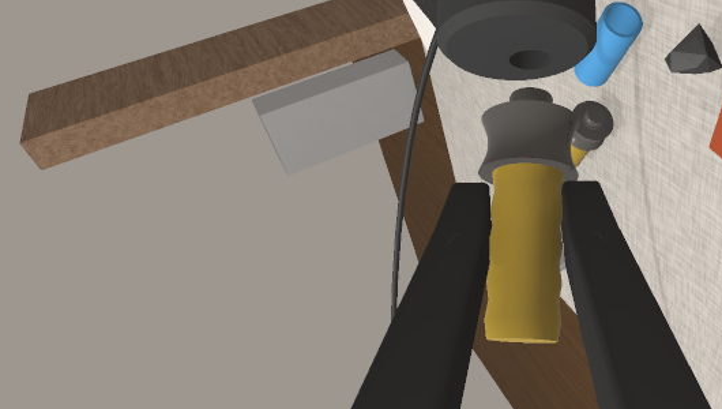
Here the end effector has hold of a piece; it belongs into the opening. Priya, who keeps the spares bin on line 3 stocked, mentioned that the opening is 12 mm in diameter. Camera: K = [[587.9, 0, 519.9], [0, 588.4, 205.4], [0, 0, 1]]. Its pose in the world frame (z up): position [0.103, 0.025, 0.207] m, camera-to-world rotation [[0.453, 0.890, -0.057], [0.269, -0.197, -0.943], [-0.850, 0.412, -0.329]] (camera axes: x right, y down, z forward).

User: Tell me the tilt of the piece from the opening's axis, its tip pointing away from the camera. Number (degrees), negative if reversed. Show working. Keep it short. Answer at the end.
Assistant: If it were straight, the piece would be seen about 68° from end-on
It's seen about 64° from end-on
Its back end leans 68 - 64 = 4° towards the camera, so its tip points away from the camera
=> 4
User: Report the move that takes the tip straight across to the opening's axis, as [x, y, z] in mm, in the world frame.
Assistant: [0.5, -3.0, -0.9]
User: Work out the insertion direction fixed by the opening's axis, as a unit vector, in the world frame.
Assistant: [-0.89, 0.00, -0.46]
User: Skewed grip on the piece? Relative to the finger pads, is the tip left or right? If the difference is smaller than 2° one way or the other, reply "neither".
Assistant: Right
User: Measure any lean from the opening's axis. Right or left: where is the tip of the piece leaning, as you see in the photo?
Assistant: right
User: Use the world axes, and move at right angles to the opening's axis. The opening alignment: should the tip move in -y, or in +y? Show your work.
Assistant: Move right ≈ 0.1 mm, along [0.44, 0.29, -0.85]
Move away from the camera ≈ 3.1 mm, along [0.13, -0.96, -0.26]
y: 0.1 × 0.29 + 3.1 × -0.96 = -2.9 mm
=> -y
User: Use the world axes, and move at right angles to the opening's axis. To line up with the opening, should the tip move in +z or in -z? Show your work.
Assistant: Move right ≈ 0.1 mm, along [0.44, 0.29, -0.85]
Move away from the camera ≈ 3.1 mm, along [0.13, -0.96, -0.26]
z: 0.1 × -0.85 + 3.1 × -0.26 = -0.9 mm
=> -z
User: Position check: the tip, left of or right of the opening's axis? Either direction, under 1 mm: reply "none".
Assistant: none
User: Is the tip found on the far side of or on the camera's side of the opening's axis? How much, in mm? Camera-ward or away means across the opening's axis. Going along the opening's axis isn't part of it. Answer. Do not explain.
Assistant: Camera's side, 3.1 mm
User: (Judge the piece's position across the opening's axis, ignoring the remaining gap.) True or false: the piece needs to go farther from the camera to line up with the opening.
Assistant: True
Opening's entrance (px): (530,60)
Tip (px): (531,97)
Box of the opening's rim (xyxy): [509, 50, 552, 69]
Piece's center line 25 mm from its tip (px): (527,186)
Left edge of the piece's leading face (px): (510,96)
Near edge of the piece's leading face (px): (531,87)
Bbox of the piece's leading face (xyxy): [510, 87, 551, 106]
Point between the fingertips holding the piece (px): (525,206)
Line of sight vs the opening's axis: 65°
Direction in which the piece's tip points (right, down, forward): [0.04, -0.96, 0.27]
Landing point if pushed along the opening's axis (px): (530,55)
